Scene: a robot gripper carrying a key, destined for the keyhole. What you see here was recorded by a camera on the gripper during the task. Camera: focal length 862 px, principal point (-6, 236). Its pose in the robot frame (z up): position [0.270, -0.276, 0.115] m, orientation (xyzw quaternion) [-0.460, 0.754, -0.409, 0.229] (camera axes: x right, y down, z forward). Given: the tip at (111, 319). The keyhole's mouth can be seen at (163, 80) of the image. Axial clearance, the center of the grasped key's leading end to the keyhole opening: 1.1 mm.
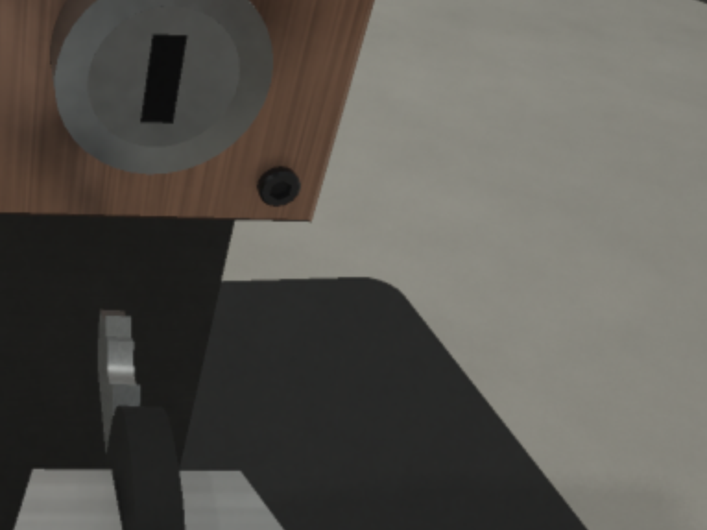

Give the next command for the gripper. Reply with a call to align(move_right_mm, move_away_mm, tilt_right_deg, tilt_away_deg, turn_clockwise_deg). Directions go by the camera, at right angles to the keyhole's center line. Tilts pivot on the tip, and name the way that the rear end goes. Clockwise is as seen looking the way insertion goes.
align(11.1, -26.4, 2, 2, 0)
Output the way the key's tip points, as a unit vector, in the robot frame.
[0.86, -0.51, -0.03]
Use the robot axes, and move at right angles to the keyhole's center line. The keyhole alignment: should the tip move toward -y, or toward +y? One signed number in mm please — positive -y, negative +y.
1.8
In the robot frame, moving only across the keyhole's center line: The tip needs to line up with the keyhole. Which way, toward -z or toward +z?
+z
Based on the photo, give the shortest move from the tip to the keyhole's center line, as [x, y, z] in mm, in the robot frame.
[-0.9, -1.8, 28.6]
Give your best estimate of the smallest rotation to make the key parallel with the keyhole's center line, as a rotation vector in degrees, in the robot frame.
[-1, -1, 2]
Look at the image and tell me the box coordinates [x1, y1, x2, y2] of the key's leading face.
[98, 309, 124, 328]
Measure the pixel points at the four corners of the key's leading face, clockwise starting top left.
(100, 309), (124, 310), (121, 328), (98, 327)
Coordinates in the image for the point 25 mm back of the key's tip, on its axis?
(132, 493)
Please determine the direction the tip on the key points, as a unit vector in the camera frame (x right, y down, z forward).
[0.04, -0.54, 0.84]
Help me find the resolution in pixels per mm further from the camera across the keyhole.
9.5
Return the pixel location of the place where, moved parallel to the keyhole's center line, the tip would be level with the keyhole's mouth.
(110, 312)
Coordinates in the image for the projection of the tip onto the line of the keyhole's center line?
(165, 84)
